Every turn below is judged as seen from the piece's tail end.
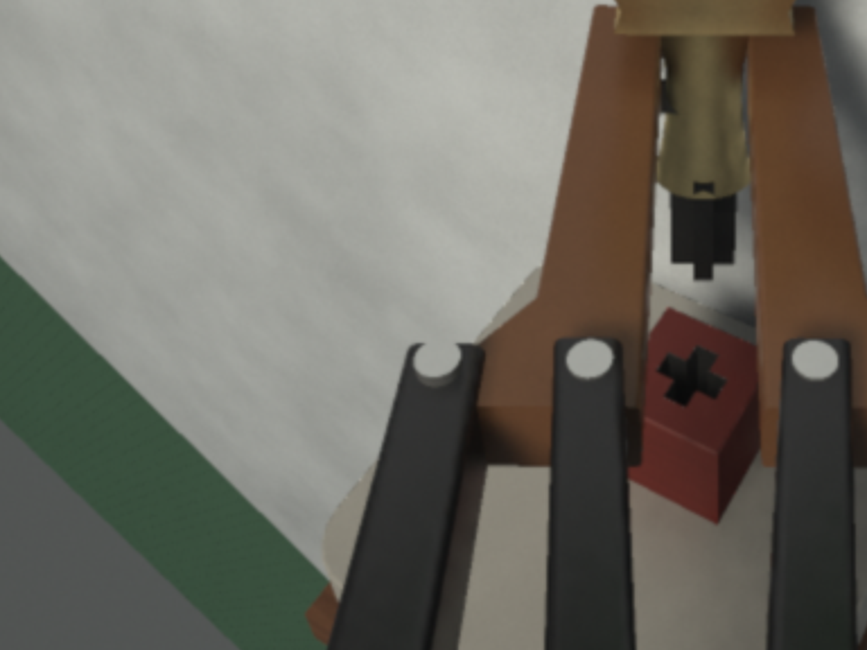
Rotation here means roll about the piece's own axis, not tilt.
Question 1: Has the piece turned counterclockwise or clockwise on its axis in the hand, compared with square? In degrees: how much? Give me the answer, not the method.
0.0°

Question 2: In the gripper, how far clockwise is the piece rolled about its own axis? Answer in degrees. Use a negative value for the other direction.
0.0
